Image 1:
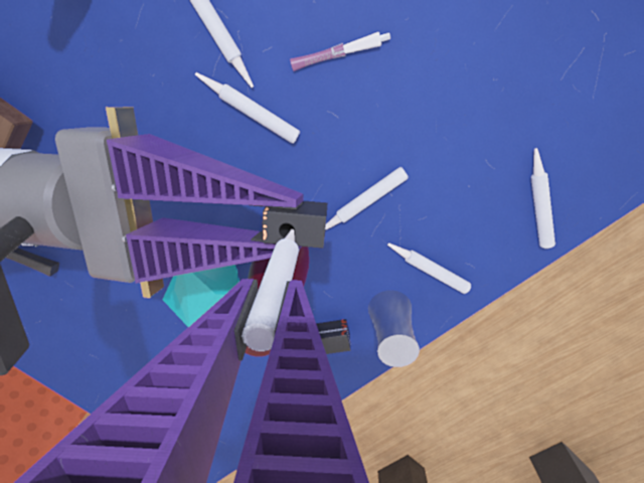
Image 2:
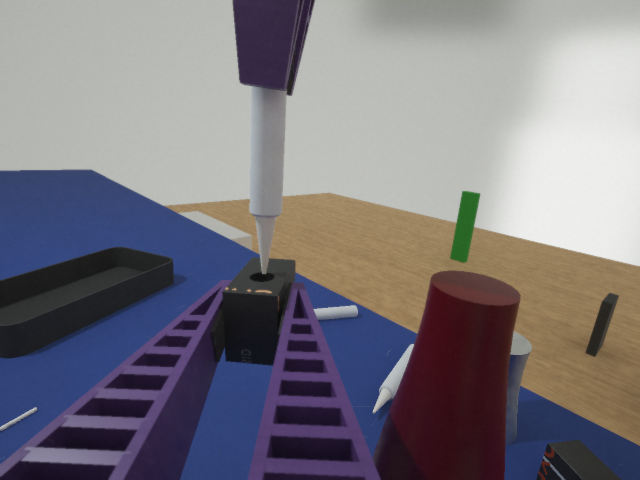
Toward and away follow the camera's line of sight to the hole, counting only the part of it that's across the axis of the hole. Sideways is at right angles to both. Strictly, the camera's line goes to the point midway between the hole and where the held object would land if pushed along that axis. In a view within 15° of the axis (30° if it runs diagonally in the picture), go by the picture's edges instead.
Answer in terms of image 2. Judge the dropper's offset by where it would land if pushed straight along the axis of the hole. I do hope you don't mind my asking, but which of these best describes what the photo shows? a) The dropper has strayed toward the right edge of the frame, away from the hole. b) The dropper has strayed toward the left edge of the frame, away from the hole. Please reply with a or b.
a

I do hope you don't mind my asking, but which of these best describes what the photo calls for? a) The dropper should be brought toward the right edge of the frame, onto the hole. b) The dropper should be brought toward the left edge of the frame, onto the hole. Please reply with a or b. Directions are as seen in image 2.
b

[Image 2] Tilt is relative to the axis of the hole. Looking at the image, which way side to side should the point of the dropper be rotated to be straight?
Right

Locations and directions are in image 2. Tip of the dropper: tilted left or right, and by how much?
Left by 2.1°

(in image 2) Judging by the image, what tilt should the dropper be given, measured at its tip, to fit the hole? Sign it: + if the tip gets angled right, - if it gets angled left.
2.1°

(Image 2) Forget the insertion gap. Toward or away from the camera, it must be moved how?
Toward the camera

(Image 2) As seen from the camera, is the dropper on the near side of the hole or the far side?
far

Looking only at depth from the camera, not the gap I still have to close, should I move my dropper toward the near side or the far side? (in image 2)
Toward the near side.
